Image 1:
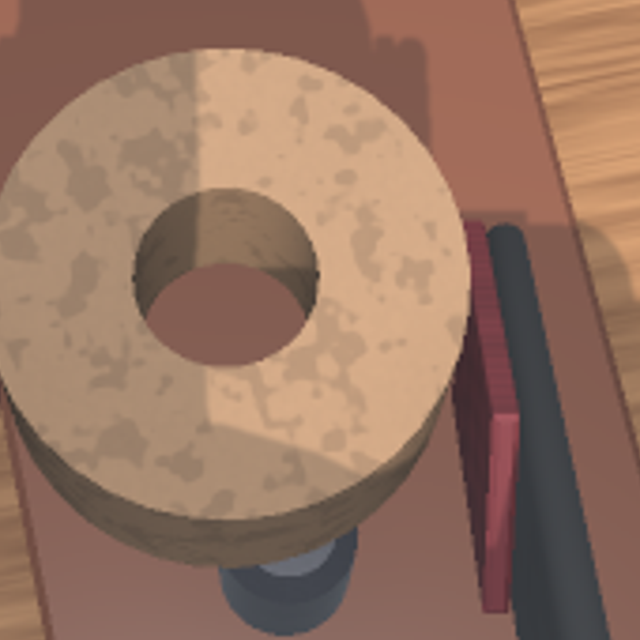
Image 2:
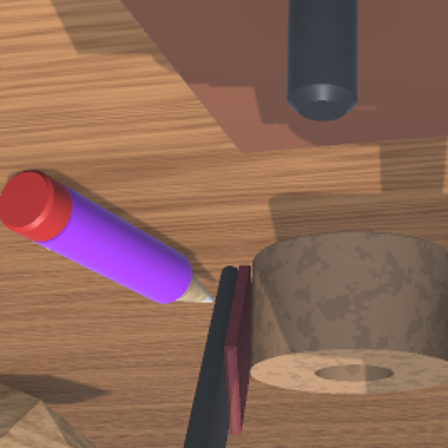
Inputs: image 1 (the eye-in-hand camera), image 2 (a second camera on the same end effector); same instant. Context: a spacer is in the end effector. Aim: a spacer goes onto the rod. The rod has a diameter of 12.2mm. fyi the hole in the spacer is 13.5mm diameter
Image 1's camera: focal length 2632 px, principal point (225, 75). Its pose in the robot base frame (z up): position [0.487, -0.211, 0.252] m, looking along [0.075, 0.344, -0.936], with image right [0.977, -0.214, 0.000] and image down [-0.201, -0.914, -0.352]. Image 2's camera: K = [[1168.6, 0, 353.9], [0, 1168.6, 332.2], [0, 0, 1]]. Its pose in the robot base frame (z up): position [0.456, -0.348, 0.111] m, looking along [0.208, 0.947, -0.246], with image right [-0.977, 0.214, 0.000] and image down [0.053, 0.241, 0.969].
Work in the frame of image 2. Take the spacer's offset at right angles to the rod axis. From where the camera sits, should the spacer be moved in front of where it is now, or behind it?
in front
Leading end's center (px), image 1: (225, 345)
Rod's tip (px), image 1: (289, 529)
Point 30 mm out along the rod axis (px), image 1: (298, 453)
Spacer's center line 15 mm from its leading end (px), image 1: (225, 293)
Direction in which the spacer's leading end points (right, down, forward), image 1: [0.00, 0.35, 0.94]
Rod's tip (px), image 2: (322, 111)
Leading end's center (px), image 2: (354, 264)
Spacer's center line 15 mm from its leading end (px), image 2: (354, 348)
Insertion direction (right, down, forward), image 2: [0.00, -0.97, 0.25]
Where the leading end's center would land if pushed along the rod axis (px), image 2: (354, 135)
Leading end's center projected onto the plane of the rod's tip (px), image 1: (225, 415)

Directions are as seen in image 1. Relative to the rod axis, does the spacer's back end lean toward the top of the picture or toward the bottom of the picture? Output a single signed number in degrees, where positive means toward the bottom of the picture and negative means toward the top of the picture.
0.0

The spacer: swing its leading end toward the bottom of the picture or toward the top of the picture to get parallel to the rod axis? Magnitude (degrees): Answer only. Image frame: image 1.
0.0 deg
